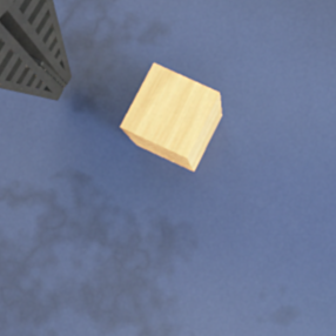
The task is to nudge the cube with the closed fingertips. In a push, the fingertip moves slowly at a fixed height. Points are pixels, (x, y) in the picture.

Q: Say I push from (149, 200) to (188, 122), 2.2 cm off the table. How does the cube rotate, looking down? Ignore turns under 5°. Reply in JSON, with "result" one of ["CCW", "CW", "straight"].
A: {"result": "CCW"}
